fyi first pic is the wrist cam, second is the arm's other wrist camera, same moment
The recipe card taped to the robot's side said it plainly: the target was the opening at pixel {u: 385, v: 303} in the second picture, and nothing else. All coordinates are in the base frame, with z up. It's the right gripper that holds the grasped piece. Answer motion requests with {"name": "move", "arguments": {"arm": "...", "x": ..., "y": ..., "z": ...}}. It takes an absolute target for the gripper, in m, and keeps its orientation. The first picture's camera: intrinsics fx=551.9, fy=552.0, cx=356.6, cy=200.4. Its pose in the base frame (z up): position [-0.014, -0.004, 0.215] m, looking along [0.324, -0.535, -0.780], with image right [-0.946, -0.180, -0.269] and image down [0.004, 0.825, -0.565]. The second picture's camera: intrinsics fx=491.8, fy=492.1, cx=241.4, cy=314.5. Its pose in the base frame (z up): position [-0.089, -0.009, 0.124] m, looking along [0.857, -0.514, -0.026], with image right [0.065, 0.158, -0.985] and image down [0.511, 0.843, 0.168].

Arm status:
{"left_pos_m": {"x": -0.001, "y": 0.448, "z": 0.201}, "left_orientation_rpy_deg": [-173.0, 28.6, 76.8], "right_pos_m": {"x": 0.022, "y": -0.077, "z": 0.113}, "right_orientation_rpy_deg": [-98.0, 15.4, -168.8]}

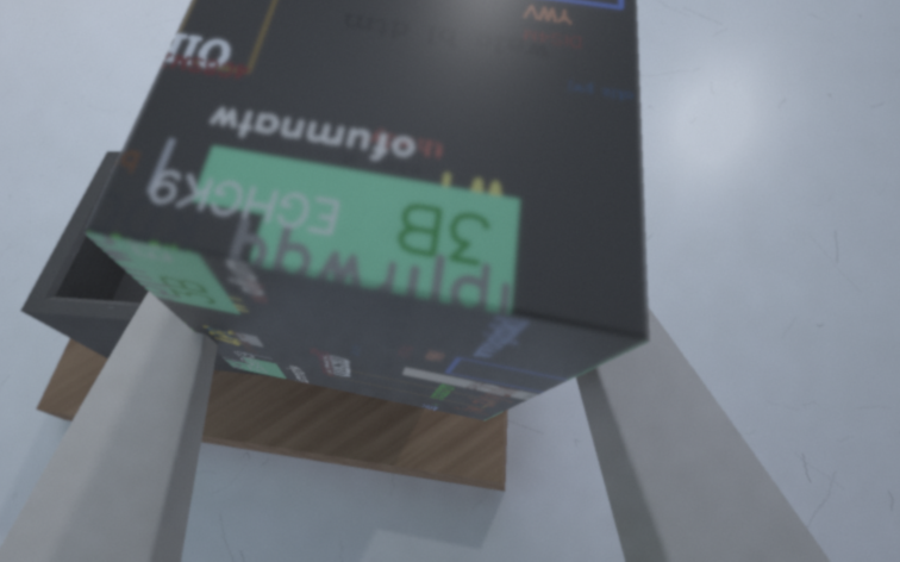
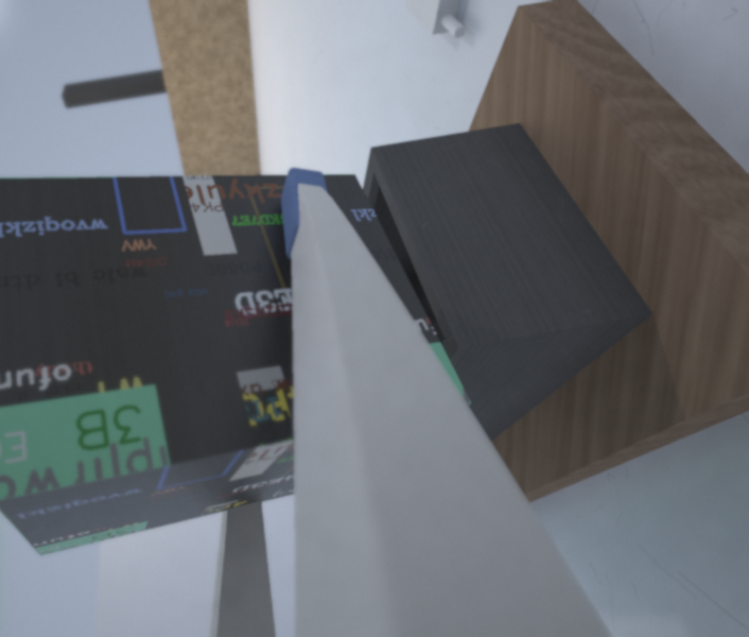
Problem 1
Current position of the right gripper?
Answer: {"x": 0.022, "y": -0.077, "z": 0.113}
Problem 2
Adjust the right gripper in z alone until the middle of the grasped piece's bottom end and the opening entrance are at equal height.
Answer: {"name": "move", "arguments": {"arm": "right", "x": 0.022, "y": -0.077, "z": 0.088}}
